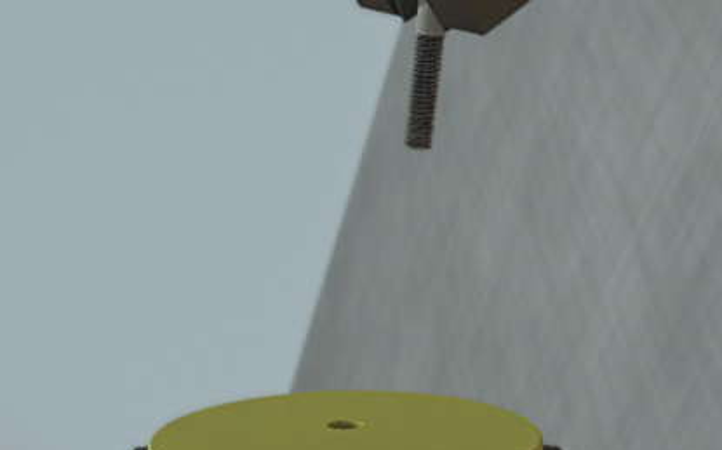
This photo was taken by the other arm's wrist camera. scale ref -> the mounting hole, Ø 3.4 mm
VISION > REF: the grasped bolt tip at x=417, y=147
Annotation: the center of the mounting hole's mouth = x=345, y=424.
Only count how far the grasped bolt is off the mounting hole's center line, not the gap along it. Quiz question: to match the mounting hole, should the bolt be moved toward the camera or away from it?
Toward it
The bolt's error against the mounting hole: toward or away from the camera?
Away
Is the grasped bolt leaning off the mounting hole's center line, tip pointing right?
no
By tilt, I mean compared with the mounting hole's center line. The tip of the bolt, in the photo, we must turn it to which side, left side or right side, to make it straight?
right
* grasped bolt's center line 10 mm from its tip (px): x=429, y=40
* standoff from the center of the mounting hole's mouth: 27 mm
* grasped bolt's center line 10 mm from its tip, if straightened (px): x=417, y=39
